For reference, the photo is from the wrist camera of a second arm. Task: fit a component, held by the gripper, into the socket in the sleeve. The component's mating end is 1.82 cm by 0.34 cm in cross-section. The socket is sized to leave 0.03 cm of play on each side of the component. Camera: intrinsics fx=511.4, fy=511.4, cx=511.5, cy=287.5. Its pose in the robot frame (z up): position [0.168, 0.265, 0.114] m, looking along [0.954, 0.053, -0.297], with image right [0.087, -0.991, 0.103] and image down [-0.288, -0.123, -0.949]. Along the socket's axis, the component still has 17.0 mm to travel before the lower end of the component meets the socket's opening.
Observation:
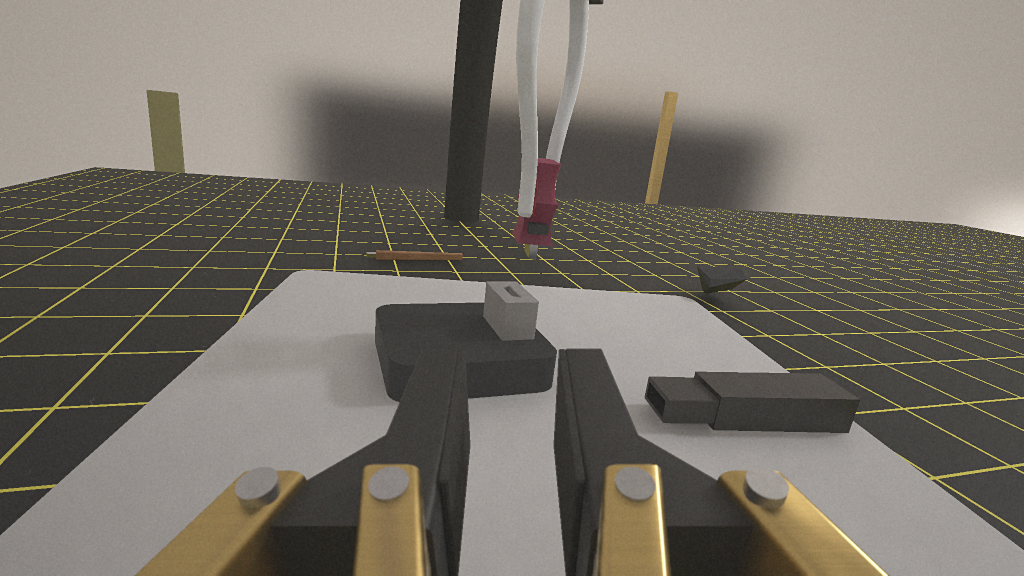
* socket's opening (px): [511, 291]
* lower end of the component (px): [529, 254]
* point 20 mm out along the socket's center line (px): [515, 252]
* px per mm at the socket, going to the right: 2.0
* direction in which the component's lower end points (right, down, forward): [-0.12, 0.94, 0.33]
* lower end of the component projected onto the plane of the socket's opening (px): [526, 286]

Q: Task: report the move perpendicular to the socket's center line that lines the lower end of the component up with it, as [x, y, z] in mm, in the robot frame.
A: [-11.3, 6.6, 0.0]

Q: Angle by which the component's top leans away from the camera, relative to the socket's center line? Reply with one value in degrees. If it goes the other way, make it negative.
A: -2

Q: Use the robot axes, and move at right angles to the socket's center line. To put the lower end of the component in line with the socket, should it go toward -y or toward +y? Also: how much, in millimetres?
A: +y, 7 mm

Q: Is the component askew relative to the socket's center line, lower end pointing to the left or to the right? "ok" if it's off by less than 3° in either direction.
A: ok

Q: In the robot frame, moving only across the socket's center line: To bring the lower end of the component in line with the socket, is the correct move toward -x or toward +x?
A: -x

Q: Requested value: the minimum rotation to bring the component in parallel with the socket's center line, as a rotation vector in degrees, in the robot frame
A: [-1, 2, 0]

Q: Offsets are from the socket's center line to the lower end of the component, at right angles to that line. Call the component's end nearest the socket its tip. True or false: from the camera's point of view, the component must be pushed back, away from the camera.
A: False

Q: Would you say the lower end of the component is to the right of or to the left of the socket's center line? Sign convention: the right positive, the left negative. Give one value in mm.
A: 7

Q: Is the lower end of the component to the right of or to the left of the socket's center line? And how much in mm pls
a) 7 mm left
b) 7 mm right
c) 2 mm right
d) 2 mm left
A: b

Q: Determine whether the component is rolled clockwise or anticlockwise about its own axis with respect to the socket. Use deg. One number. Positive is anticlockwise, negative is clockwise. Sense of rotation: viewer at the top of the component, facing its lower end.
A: -12

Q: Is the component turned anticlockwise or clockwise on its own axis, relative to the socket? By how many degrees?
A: clockwise, 12°
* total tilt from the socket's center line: 2°
